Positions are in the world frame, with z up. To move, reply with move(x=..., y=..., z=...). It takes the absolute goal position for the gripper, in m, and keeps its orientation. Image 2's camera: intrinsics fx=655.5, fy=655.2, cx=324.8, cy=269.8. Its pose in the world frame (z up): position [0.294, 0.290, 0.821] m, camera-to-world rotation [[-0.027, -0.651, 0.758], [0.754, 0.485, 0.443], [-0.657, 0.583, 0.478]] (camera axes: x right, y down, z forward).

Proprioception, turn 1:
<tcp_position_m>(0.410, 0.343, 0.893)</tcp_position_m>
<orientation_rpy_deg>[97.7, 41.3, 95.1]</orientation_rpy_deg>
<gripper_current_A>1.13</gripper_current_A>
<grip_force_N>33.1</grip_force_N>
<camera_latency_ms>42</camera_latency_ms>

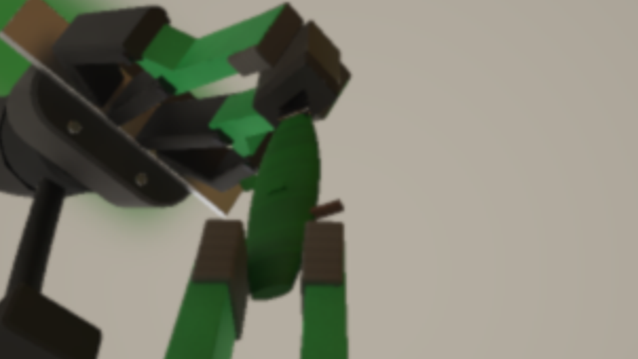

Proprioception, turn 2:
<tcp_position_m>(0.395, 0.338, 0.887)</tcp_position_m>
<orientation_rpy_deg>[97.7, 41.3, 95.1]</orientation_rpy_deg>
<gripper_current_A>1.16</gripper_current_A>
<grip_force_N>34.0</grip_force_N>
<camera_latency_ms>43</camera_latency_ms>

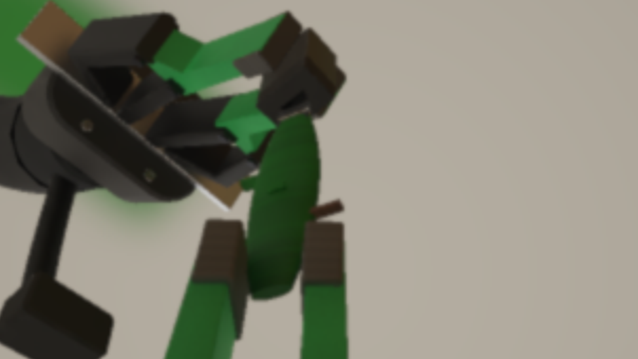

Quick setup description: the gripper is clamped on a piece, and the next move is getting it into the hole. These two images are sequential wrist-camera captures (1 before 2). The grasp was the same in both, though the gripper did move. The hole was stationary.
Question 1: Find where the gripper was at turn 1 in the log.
(0.410, 0.343, 0.893)
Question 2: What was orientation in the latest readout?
[97.7, 41.3, 95.1]
